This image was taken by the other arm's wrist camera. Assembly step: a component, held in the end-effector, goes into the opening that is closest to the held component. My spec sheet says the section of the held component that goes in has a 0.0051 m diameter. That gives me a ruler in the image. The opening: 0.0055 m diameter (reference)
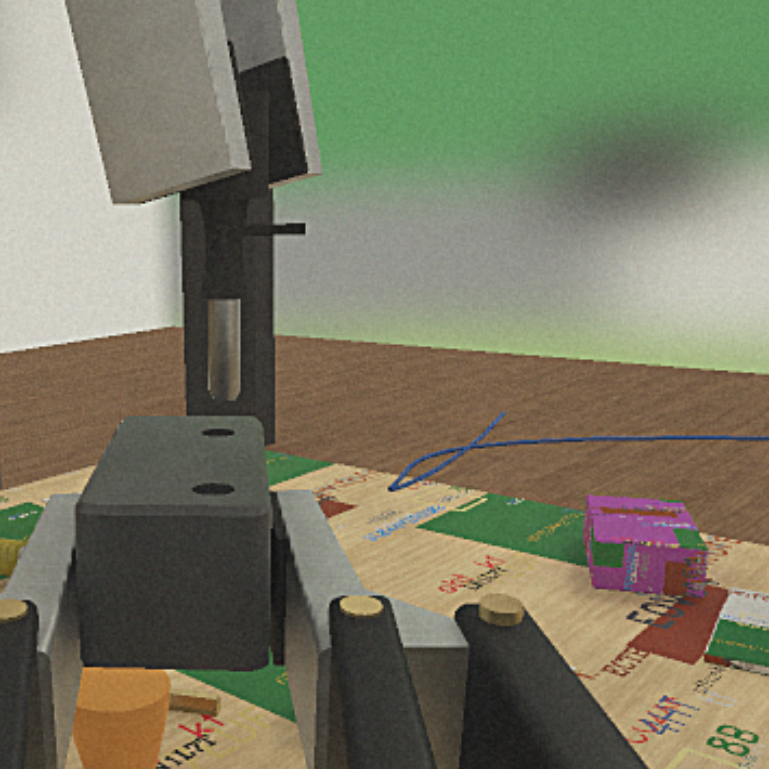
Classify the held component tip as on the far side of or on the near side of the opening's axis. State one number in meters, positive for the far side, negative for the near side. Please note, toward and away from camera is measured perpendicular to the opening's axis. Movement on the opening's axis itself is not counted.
-0.0009
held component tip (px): (224,398)
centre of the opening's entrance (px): (218,432)
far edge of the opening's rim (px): (218,428)
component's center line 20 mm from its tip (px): (224,270)
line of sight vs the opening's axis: 77°
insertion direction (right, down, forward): [0.02, 0.97, 0.24]
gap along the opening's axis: 0.0057 m
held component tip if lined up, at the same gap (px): (218,397)
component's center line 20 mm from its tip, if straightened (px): (224,270)
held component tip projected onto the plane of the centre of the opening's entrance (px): (224,433)
